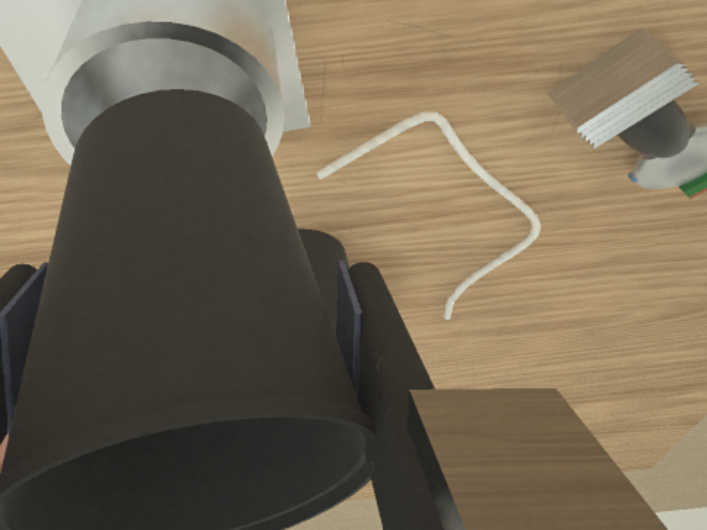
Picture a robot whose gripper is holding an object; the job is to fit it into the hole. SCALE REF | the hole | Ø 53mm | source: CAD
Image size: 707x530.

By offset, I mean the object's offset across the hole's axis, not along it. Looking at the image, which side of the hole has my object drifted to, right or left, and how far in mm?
Right, 3 mm

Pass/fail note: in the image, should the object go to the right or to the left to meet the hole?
To the left

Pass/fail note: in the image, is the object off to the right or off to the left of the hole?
Off to the right

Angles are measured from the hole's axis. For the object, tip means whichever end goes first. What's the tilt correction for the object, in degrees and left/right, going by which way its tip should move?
7° right

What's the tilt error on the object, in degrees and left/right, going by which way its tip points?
7° left

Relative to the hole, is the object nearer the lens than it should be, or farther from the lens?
Farther

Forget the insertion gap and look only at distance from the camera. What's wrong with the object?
Too far from the camera.
